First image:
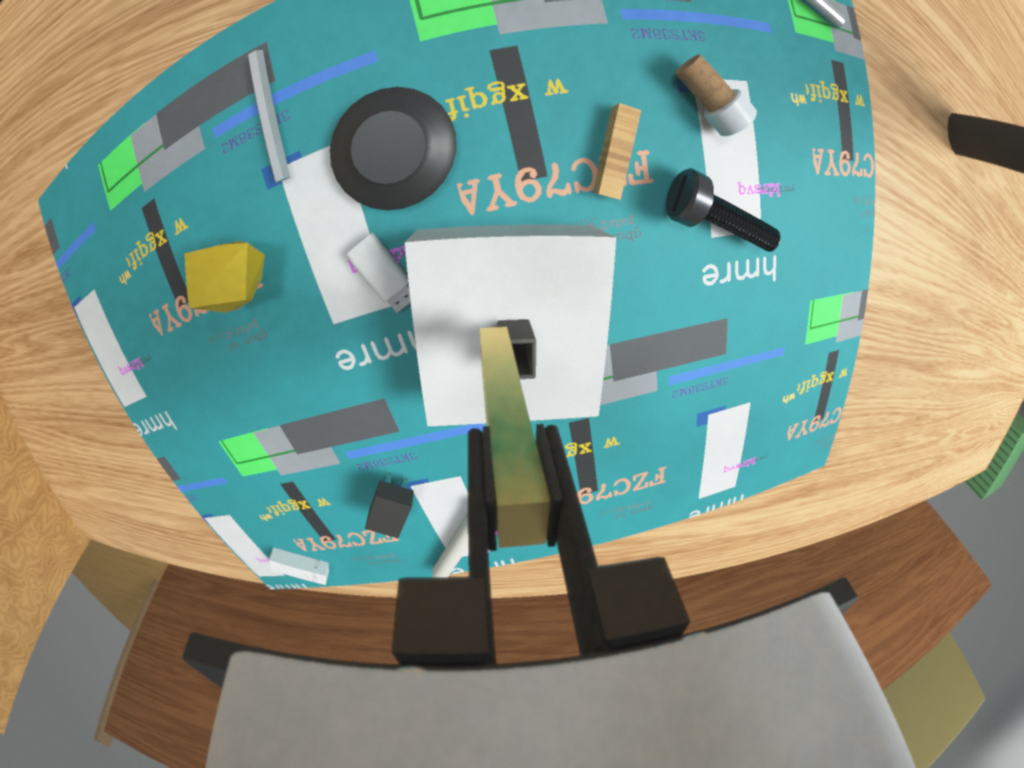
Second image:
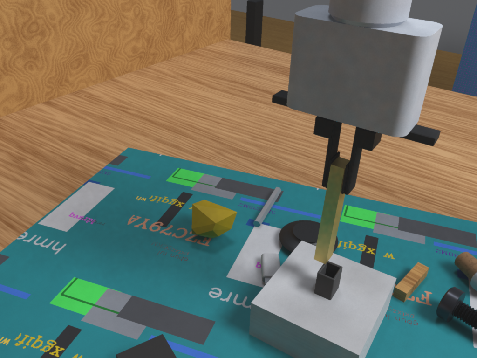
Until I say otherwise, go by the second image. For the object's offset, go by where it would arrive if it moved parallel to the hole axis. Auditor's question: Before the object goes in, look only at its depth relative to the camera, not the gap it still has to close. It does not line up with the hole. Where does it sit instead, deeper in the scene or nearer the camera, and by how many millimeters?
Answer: Deeper in the scene, 11.4 mm

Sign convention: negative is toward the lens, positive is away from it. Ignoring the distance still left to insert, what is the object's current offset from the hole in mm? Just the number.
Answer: 11.4

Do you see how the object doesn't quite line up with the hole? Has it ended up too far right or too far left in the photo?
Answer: It's ended up too far left.

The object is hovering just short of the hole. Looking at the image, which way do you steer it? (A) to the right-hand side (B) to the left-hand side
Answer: A

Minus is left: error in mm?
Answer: -7.2 mm
